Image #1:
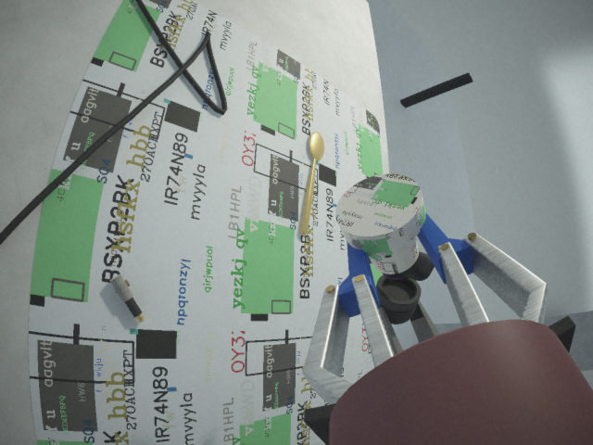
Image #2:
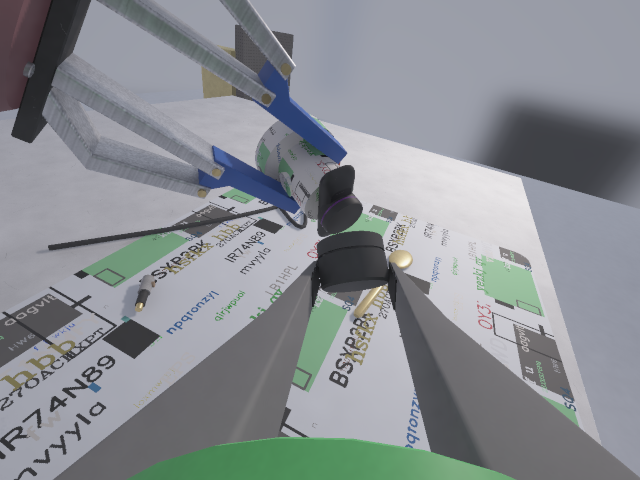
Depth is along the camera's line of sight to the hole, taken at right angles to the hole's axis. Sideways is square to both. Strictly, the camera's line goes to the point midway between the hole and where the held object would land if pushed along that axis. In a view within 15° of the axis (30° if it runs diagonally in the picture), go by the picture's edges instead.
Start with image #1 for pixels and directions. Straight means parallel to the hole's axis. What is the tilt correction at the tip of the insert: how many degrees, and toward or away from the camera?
19° toward the camera
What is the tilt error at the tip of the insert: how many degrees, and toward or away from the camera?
19° away from the camera
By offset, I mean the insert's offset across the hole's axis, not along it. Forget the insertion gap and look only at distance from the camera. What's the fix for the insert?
Move it toward the camera.
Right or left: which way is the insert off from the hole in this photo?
It's off to the left.
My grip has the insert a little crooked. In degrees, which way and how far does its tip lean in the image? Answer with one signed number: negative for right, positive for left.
-20°
